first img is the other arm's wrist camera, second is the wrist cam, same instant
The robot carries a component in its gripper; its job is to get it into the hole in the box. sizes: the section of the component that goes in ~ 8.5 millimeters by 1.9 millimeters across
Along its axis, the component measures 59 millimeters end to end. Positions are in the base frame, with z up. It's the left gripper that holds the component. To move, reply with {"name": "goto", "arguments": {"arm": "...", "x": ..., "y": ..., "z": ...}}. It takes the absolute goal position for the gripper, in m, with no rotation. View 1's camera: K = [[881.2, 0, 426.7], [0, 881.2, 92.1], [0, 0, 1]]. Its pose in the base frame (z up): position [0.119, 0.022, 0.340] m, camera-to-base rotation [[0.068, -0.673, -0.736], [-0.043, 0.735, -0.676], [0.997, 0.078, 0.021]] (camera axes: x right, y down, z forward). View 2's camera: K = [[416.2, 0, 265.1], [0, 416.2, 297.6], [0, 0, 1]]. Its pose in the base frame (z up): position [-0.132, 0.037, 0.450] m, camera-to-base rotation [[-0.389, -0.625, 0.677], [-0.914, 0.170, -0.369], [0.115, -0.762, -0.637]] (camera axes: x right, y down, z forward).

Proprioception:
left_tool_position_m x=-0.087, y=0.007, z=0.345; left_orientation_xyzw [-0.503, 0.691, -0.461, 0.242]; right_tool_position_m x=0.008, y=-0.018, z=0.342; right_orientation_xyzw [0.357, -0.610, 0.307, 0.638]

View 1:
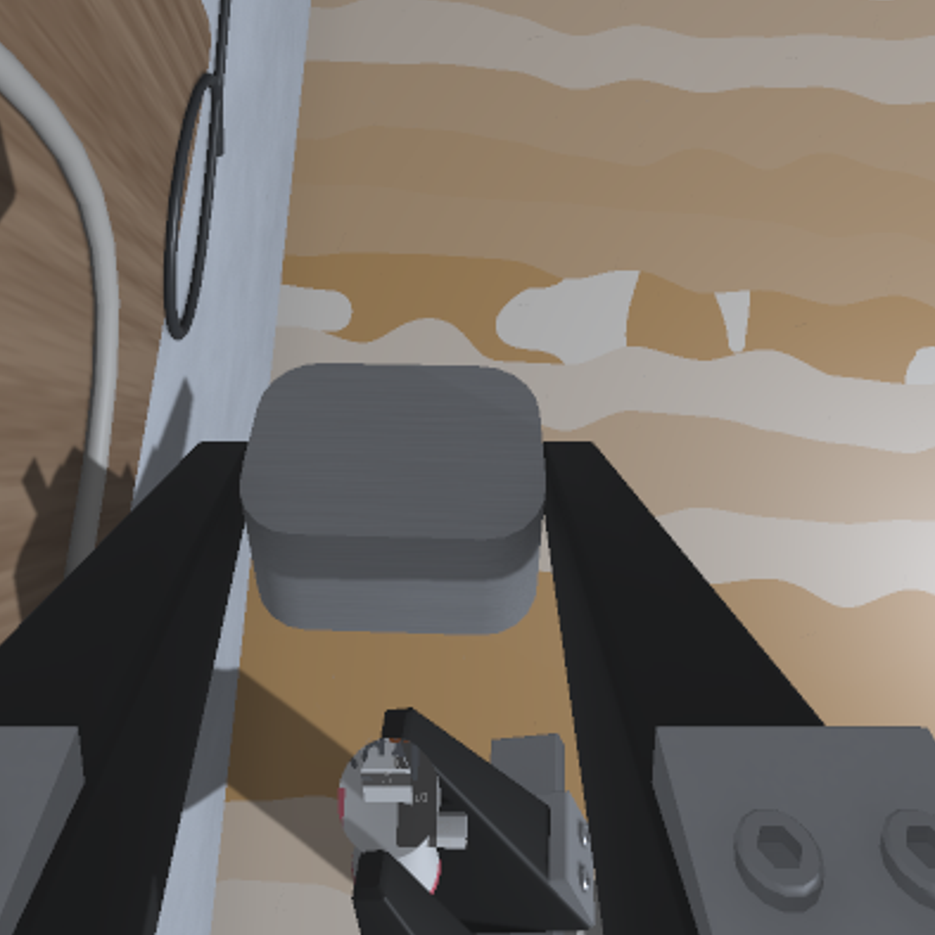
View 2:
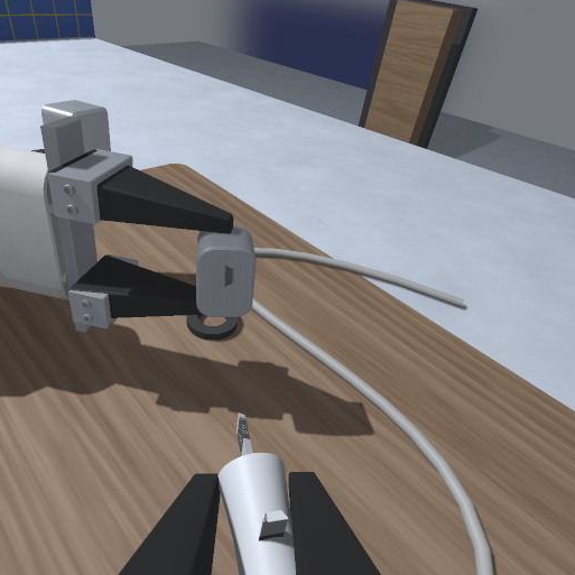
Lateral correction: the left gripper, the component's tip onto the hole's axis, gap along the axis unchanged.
{"name": "goto", "arguments": {"arm": "left", "x": -0.086, "y": 0.008, "z": 0.353}}
